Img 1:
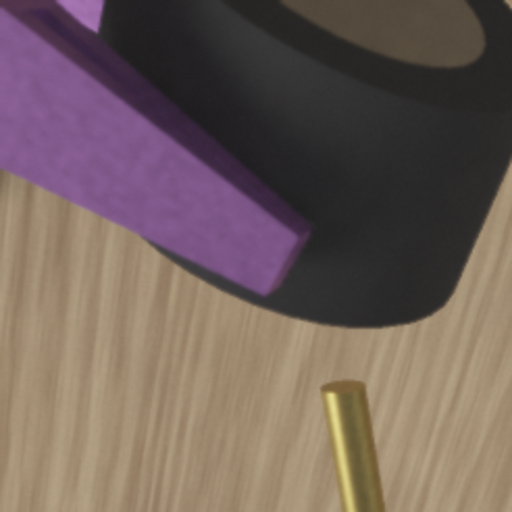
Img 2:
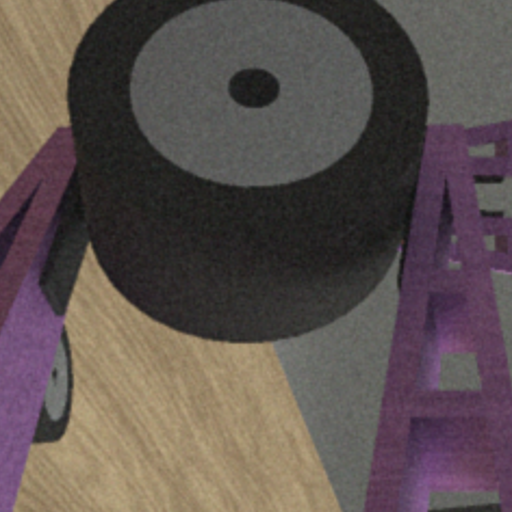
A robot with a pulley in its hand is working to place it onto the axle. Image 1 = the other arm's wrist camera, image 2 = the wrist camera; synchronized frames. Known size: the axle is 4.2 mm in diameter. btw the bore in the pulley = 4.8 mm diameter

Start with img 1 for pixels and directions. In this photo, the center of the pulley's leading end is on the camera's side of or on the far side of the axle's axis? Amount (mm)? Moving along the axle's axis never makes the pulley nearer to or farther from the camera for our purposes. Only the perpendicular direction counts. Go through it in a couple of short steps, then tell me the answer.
Img 1: leading end at (280, 208), axle at (342, 386)
Img 2: leading end at (250, 207), axle at (292, 184)
Let g be the gap along the axis, d the offset away from img 1's camera, and s the offset to the right in img 1
s ≈ -2.8 mm
In img 1 it looks 15.6 mm out along the axis: 0.96 g + 0.28 d = 15.6
In img 2 it looks 3.8 mm out along the axis: 0.23 g + 0.85 d + 0.47 s = 3.8
Solving: g = 15.7 mm, d = 1.8 mm
=> 1.8 mm to the far side

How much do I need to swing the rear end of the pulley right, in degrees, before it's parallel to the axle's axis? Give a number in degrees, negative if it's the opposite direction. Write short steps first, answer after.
Leading end at (280, 208)
10 mm back along its center line: (311, 108)
If it were straight, that would be at (257, 84)
The difference has a component of 49.4 px right
At about 12.28 px/mm, that's 49.4 / 12.28 = 4.0 mm
Its rear end leans asin(4.0 / 10) = 24° that way, so its leading end points left
=> -24

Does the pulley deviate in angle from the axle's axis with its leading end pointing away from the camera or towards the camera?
Away

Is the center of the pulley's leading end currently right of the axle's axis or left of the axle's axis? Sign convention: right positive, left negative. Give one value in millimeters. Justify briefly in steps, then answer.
Leading end at (280, 208), axle at (342, 386)
Gap along the axis ≈ 15.8 mm
Pushed straight on, it lands at (312, 384)
Its miss has a component of 30.2 px left
Scale that way ≈ 10.84 px/mm
Offset = 30.2 / 10.84 = 2.8 mm
=> -2.8

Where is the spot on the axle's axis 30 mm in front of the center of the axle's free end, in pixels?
(282, 28)

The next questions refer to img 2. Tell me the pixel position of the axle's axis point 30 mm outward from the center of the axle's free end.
(220, 170)

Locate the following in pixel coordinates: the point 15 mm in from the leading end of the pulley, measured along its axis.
(252, 127)

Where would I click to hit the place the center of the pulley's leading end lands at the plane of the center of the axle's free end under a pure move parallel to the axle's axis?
(285, 211)
